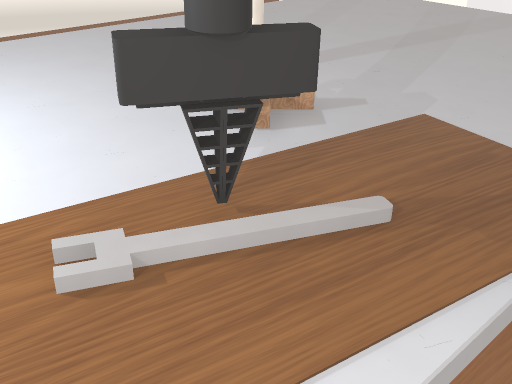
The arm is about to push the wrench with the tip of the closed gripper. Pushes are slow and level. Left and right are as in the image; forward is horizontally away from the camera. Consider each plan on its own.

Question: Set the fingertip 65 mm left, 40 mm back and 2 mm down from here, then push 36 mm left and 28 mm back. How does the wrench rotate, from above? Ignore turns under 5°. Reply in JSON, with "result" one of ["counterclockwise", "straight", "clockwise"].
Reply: {"result": "straight"}

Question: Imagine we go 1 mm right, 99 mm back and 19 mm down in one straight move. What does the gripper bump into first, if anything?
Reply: The wrench

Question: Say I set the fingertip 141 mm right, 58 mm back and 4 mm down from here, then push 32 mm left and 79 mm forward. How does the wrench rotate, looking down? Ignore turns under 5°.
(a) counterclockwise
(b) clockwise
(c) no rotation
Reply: a

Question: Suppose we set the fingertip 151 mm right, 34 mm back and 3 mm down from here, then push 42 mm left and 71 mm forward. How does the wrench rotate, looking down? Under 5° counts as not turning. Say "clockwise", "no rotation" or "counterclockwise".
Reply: counterclockwise
